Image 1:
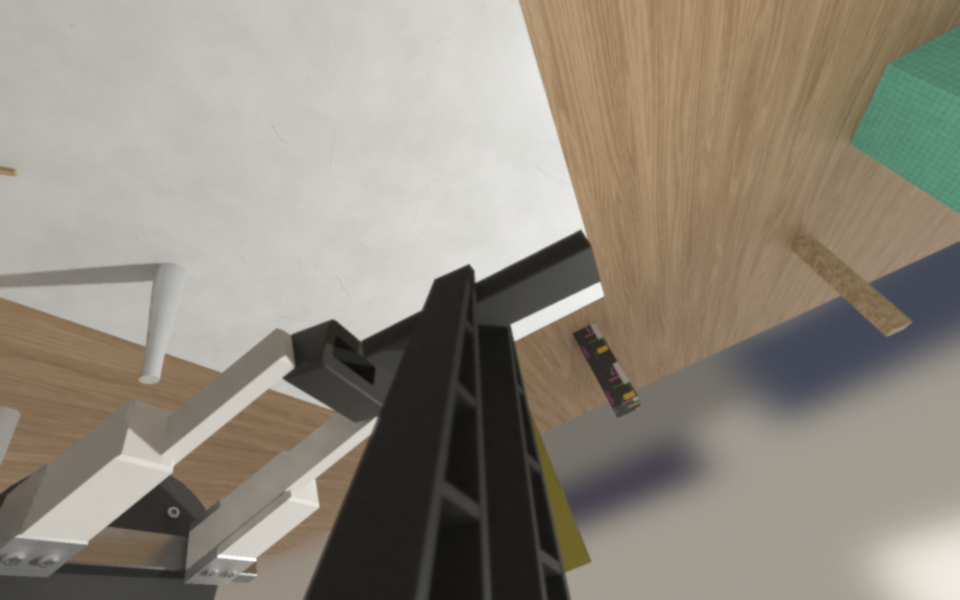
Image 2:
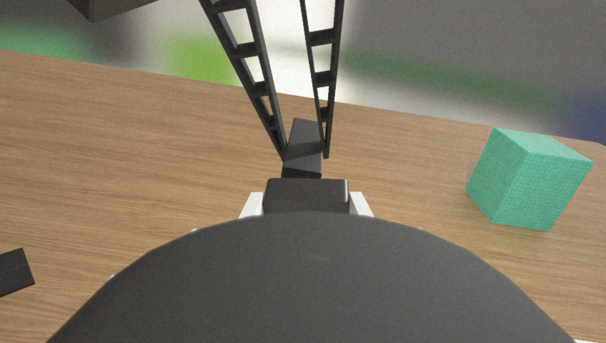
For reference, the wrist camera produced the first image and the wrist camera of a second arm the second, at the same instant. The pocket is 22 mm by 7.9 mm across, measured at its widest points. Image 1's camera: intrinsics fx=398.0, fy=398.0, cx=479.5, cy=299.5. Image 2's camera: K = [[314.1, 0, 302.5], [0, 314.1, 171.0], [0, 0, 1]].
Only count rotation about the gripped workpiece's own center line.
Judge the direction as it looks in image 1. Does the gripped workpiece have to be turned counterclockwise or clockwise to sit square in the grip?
Clockwise
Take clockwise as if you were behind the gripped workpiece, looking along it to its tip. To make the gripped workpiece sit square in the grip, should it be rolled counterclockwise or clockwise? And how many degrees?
Clockwise, 18.6 degrees
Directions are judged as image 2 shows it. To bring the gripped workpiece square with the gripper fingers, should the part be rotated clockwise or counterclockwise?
Counterclockwise
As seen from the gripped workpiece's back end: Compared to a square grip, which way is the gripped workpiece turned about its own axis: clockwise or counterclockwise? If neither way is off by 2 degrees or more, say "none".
Counterclockwise
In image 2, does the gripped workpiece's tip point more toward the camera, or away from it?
Toward
